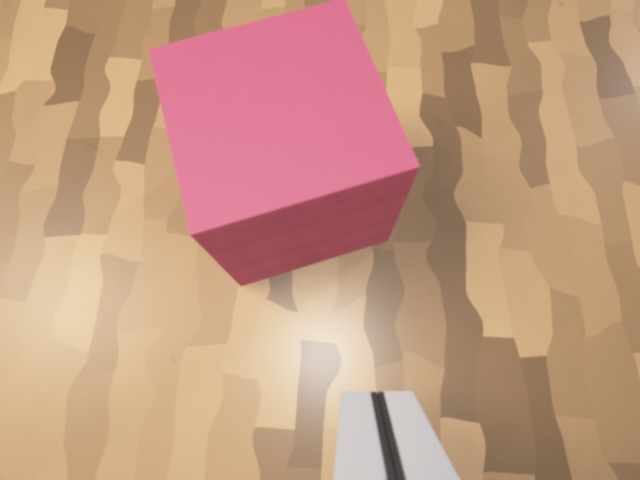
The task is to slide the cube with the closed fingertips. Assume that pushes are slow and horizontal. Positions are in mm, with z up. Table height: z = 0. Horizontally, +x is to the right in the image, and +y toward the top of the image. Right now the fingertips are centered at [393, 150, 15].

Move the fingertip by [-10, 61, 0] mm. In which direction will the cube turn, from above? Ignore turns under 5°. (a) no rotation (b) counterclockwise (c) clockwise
b

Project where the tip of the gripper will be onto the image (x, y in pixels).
[328, 183]

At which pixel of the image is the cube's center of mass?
[286, 159]

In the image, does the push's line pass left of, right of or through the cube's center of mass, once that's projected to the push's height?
Right of it

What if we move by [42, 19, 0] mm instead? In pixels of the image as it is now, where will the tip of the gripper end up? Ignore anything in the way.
[555, 350]

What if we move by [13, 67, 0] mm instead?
[412, 162]

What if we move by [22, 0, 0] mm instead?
[477, 440]

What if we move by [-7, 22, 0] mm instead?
[341, 334]
